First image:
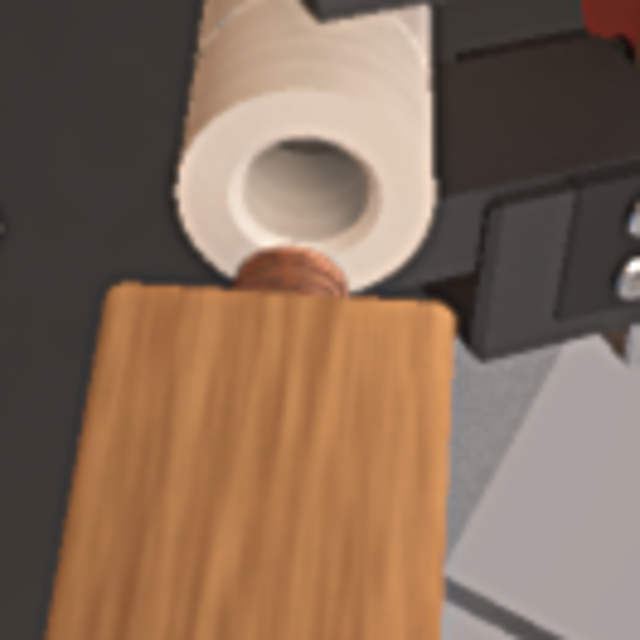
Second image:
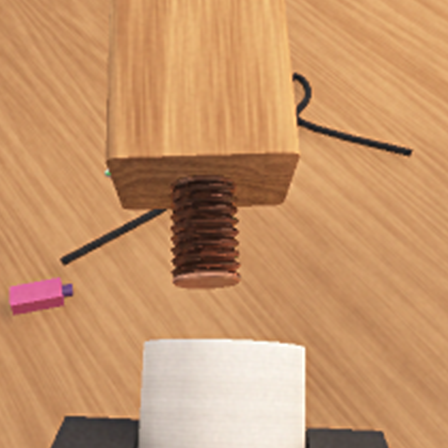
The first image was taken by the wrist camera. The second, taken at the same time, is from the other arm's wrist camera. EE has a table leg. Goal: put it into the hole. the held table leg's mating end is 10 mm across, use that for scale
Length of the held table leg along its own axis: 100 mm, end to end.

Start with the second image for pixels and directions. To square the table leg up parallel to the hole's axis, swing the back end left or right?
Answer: Right
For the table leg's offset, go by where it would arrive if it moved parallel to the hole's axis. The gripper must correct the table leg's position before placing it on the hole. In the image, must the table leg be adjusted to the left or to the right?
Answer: To the right
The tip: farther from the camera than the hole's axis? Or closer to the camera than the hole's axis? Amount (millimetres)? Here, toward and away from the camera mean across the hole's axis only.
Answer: Farther, 0.8 mm
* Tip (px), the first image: [290, 286]
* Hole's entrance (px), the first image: [304, 198]
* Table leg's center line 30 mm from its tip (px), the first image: [260, 571]
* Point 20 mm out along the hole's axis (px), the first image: [295, 351]
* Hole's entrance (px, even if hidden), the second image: [224, 346]
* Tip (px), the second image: [206, 283]
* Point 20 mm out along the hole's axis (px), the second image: [228, 203]
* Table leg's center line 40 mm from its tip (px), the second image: [197, 26]
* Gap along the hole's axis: 8.6 mm
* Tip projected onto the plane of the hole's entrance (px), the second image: [204, 345]
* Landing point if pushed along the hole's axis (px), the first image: [294, 223]
